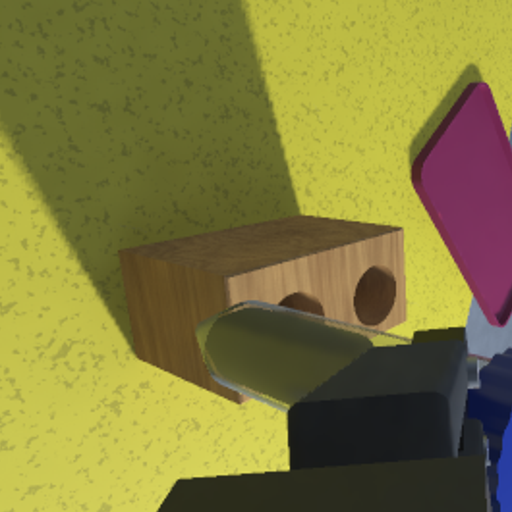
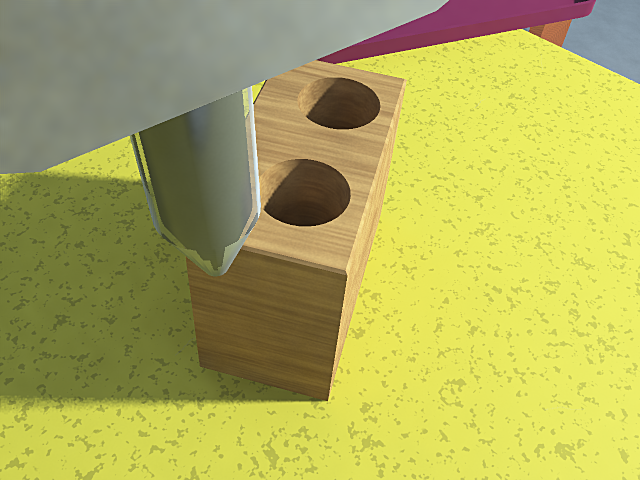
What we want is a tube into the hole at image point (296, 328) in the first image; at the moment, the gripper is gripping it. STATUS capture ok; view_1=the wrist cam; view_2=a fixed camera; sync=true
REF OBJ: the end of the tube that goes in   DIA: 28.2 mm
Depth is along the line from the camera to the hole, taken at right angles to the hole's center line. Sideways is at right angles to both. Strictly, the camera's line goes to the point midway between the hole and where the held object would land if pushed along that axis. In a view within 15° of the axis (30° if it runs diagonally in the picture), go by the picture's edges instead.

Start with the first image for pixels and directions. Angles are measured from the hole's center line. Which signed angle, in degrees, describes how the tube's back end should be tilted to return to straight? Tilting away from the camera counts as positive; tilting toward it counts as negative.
+3°

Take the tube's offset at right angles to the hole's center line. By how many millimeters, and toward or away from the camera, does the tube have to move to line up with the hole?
42 mm away from the camera.

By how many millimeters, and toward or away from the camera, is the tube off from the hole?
42 mm toward the camera.

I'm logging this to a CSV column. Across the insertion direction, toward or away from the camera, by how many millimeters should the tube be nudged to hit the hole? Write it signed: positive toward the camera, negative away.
-42
